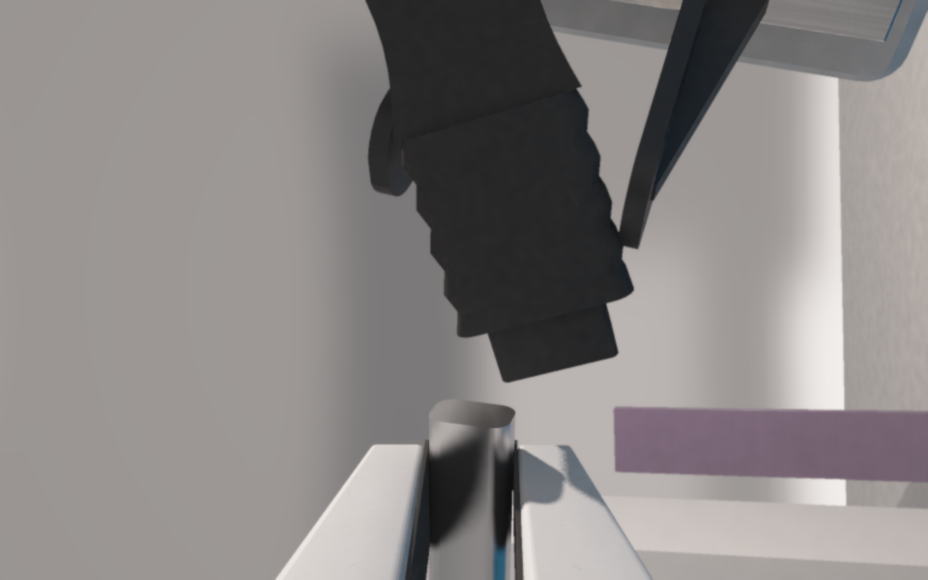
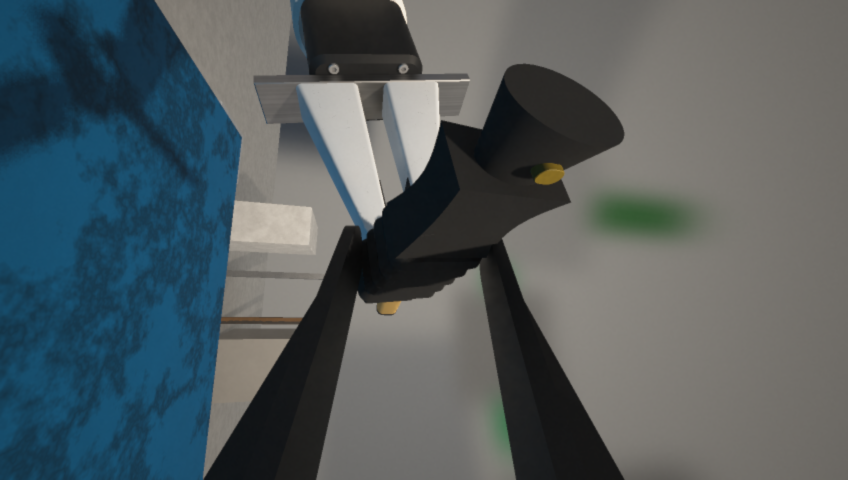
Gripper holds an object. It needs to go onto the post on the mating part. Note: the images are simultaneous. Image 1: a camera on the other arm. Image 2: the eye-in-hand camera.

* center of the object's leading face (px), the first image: (559, 352)
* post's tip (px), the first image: (472, 413)
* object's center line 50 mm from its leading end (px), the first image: (463, 20)
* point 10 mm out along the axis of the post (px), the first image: (473, 342)
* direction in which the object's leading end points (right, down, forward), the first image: [0.29, 0.91, 0.29]
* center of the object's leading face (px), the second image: (386, 282)
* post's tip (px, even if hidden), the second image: (411, 236)
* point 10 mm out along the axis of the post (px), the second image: (414, 225)
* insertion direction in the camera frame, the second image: [-0.16, 0.36, 0.92]
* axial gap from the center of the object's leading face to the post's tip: 3.2 mm
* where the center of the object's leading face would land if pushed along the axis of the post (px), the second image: (385, 284)
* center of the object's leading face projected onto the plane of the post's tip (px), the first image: (558, 371)
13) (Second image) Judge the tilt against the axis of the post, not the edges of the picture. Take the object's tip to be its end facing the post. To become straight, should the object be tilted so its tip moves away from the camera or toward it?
It should be tilted so its tip moves away from the camera.
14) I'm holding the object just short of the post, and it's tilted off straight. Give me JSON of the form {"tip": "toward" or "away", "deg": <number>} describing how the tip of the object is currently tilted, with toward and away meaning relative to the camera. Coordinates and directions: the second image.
{"tip": "toward", "deg": 11}
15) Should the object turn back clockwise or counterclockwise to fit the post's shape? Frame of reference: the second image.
clockwise
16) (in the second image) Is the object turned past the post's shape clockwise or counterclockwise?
counterclockwise
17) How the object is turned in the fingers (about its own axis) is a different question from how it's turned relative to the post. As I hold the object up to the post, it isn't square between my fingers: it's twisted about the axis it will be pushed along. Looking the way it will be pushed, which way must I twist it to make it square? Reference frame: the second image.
Clockwise
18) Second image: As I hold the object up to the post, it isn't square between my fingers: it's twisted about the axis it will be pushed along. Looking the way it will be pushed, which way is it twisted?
Counterclockwise
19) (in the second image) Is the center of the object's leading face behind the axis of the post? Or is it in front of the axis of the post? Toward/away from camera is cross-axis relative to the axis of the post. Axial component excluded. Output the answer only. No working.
in front
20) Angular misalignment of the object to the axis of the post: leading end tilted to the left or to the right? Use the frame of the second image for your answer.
left
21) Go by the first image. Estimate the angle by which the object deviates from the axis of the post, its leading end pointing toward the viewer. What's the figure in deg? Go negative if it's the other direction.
-3
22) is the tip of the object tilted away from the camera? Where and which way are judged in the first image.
yes
